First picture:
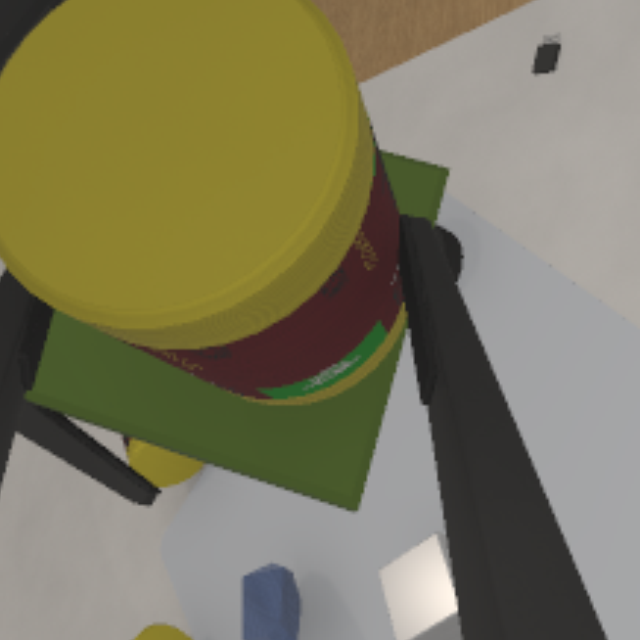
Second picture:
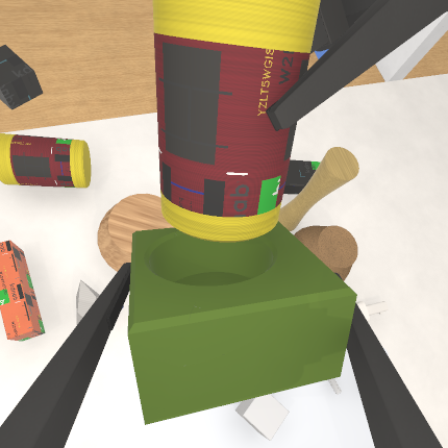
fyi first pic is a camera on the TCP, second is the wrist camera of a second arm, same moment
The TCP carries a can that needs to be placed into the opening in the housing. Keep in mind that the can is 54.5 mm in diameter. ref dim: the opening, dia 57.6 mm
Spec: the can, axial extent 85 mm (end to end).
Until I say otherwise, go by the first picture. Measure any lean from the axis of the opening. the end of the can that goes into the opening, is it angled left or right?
right

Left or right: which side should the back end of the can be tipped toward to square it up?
Right

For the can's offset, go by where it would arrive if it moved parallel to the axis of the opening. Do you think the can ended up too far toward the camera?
Yes

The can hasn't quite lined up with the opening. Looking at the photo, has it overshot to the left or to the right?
It has overshot to the right.
